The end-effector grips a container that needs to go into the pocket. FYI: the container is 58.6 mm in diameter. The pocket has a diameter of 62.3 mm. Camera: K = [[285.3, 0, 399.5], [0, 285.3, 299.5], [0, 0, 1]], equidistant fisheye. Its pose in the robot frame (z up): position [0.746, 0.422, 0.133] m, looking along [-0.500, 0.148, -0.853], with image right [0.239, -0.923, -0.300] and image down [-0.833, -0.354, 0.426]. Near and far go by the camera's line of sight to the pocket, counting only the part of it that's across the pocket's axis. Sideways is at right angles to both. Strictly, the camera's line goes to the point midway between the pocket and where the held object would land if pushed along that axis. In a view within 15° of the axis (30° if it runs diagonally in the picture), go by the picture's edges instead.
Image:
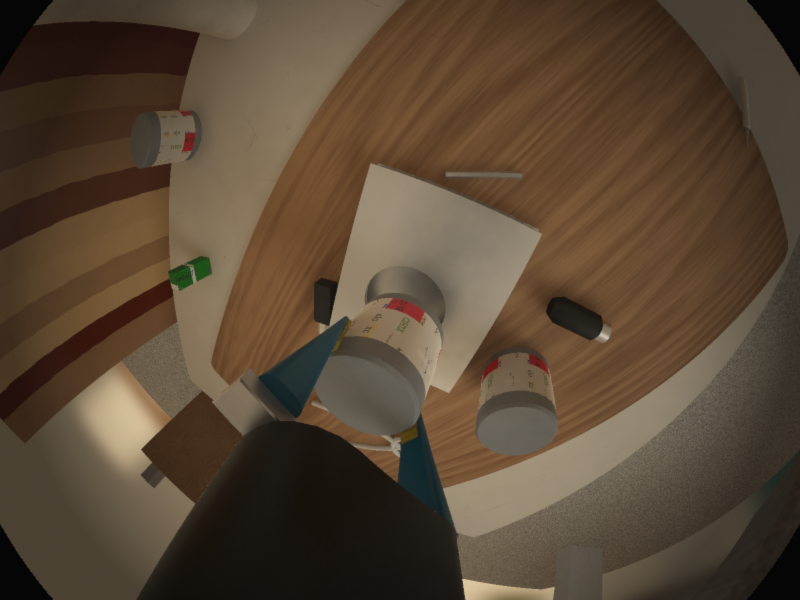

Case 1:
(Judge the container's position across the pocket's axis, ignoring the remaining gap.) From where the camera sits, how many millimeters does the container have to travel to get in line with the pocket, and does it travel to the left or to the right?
8 mm, to the left

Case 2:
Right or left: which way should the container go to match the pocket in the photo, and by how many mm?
Left, 8 mm

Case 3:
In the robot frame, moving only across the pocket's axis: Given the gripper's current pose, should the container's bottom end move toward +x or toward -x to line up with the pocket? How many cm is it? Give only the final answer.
+x, 0.5 cm

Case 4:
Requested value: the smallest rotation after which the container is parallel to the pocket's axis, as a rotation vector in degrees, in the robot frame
[0, 0, 0]

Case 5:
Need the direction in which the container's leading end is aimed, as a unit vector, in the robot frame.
[0.00, 0.00, -1.00]

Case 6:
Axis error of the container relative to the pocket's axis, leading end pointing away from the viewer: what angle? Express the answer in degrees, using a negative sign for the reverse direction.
0

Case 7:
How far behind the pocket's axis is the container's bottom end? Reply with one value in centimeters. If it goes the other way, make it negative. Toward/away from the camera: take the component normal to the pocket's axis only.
0.3

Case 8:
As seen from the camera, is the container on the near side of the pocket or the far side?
far
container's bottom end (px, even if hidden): (400, 331)
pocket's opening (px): (403, 306)
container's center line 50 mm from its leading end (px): (372, 379)
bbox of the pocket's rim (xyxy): [365, 265, 445, 341]
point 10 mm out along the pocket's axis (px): (399, 312)
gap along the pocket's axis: 2.4 cm
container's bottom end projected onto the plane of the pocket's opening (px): (410, 314)
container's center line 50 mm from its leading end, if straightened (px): (372, 379)
